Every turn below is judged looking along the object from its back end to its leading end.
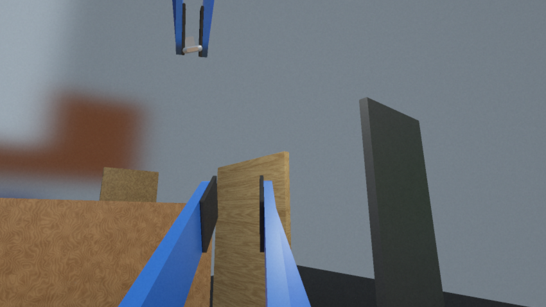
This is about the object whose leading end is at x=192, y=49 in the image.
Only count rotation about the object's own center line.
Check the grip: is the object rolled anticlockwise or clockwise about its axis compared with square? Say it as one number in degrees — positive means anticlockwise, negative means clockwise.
-15
